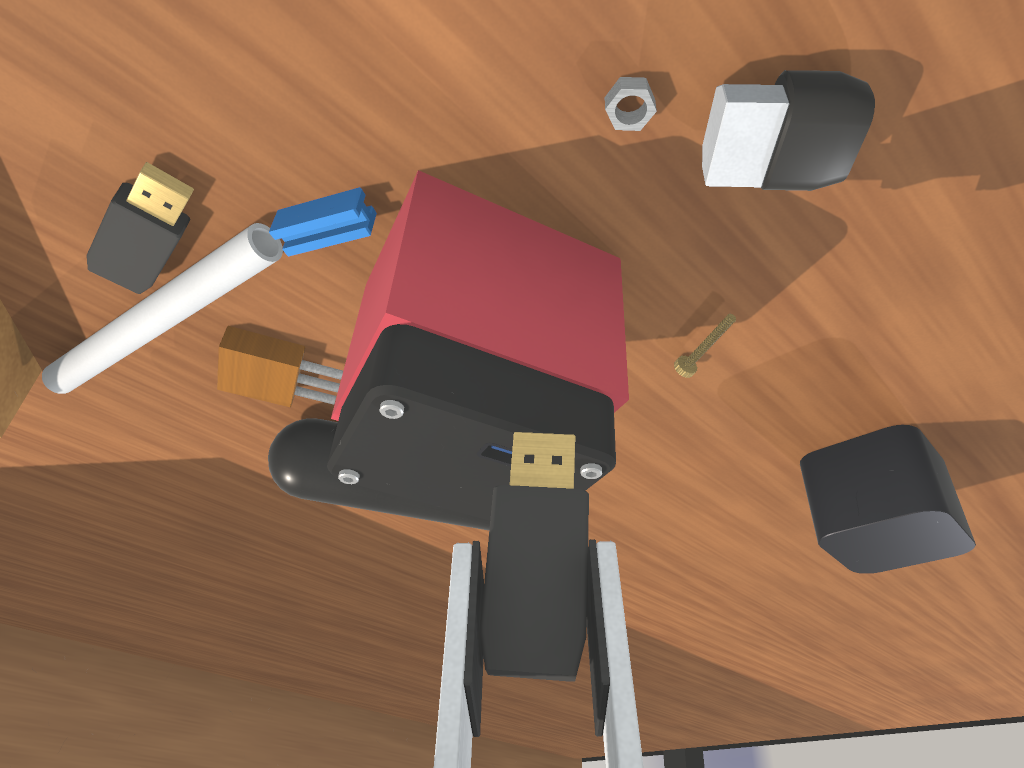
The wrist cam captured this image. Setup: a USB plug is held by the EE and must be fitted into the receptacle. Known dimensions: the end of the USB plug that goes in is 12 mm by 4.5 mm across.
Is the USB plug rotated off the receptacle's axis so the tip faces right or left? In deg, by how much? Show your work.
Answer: Tip at (544, 437)
30 mm back along its center line: (535, 592)
If it were straight, that would be at (540, 586)
The difference has a component of 3.6 px left
At about 5.79 px/mm, that's 3.6 / 5.79 = 0.6 mm
Its back end leans asin(0.6 / 30) = 1° that way, so its tip points right
Answer: Right, 1 degree
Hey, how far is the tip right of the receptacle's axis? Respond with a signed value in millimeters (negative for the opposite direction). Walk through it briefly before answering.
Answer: Tip at (544, 437), receptacle at (510, 457)
Gap along the axis ≈ 4.1 mm
Pushed straight in, it lands at (545, 420)
Its miss has a component of 32.8 px right
Scale that way ≈ 4.76 px/mm
Offset = 32.8 / 4.76 = 6.9 mm
Answer: 6.9
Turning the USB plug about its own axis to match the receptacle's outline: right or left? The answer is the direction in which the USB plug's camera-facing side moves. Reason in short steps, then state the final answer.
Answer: Across its tip, its midline runs from (514, 436) to (575, 439)
Matched to the receptacle, that would run from (517, 430) to (570, 445)
So it's rolled about 29° left
Answer: Right
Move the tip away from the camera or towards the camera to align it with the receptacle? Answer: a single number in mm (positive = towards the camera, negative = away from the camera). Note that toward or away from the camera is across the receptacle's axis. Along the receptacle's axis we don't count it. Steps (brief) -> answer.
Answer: Tip at (544, 437), receptacle at (510, 457)
Gap along the axis ≈ 4.1 mm
Pushed straight in, it lands at (545, 420)
Its miss has a component of 38.4 px towards the camera
Scale that way ≈ 2.56 px/mm
Offset = 38.4 / 2.56 = 15.0 mm
Answer: -15.0
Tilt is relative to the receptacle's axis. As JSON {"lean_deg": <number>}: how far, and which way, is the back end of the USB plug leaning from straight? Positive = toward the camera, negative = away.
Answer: {"lean_deg": -7}
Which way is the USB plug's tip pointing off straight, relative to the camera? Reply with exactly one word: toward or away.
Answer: toward
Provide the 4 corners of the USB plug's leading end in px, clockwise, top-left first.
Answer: (513, 431), (575, 434), (574, 444), (514, 441)
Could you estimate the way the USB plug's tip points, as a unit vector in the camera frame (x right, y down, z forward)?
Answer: [0.08, -0.86, 0.51]
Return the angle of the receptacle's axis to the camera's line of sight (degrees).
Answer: 59 degrees
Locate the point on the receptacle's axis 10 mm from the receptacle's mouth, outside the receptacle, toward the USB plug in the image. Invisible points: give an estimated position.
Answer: (507, 498)
